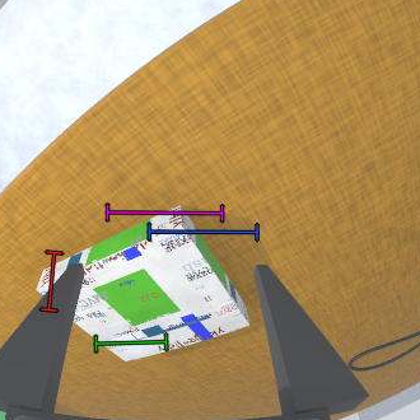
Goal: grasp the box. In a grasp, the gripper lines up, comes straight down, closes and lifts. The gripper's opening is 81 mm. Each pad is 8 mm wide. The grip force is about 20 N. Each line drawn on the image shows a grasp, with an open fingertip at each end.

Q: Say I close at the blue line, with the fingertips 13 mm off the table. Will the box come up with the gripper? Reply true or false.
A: false
